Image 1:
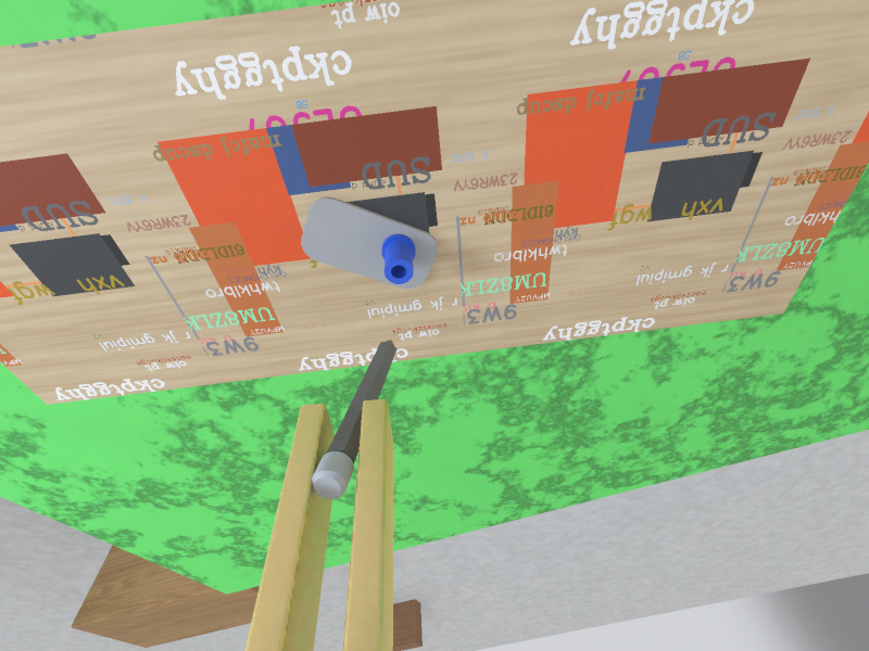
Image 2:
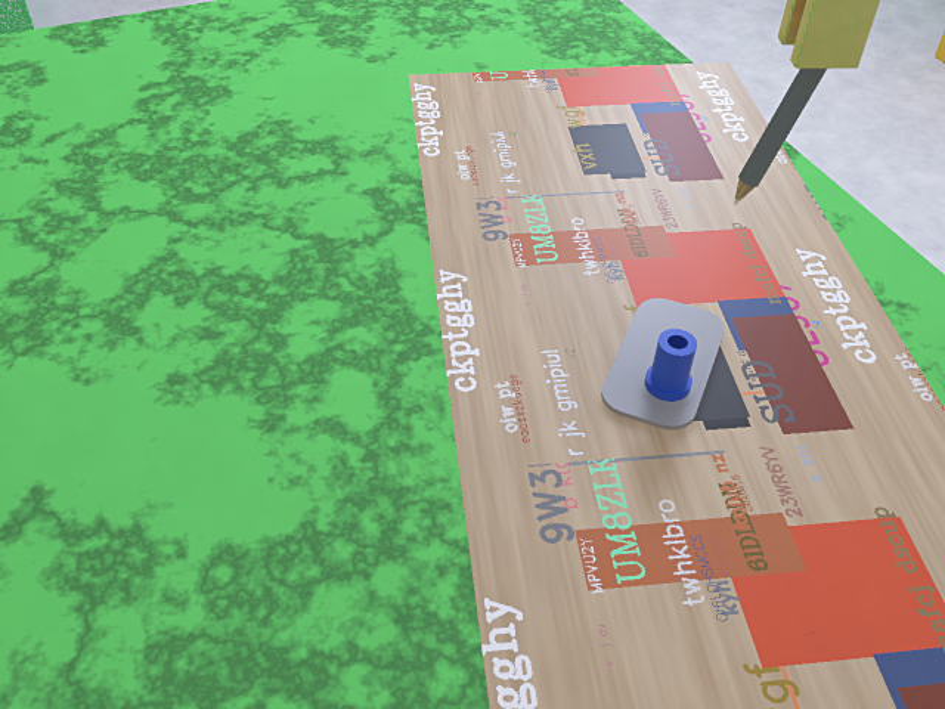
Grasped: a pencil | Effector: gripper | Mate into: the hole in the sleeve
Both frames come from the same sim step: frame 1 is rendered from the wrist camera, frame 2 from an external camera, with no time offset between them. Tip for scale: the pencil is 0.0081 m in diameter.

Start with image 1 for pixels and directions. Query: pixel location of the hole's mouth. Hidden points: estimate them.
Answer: (398, 272)
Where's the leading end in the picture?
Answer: (391, 340)
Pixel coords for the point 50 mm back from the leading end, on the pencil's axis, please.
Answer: (364, 403)
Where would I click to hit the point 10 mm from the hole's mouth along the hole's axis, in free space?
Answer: (398, 281)
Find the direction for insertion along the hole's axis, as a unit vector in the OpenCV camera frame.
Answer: [-0.07, -0.63, 0.77]
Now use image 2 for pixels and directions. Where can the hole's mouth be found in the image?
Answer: (677, 341)
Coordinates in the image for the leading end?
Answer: (734, 204)
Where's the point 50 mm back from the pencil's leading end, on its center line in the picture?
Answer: (805, 83)
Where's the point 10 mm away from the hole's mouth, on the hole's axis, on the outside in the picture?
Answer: (681, 325)
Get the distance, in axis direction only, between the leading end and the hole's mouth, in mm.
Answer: 70 mm
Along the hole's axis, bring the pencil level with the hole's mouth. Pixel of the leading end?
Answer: (699, 337)
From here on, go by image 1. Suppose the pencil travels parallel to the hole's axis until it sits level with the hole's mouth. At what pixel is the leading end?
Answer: (392, 256)
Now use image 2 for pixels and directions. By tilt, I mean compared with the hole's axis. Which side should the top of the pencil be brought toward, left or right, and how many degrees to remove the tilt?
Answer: Left, 15°
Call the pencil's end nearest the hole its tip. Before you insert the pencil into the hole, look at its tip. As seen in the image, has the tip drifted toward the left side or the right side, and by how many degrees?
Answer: The left side, 15 degrees
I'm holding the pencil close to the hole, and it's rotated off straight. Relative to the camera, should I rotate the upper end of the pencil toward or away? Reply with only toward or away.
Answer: toward
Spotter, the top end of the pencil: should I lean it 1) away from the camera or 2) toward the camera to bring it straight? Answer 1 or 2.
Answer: 2
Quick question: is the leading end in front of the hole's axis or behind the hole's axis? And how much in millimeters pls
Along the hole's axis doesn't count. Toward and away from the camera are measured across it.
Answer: Behind, 6 mm
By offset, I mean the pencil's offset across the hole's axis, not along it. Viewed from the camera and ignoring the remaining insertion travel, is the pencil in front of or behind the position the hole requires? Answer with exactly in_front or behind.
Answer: behind
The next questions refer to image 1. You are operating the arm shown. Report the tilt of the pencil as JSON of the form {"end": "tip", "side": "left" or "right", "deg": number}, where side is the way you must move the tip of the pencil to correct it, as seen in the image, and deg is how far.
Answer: {"end": "tip", "side": "left", "deg": 9}
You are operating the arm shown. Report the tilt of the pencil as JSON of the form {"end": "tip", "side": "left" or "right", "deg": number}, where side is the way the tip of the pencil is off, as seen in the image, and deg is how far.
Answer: {"end": "tip", "side": "right", "deg": 9}
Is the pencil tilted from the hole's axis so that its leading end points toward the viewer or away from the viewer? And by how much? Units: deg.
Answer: Away, 18°
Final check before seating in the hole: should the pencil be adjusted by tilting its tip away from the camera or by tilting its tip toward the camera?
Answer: It should be adjusted by tilting its tip 18° toward the camera.
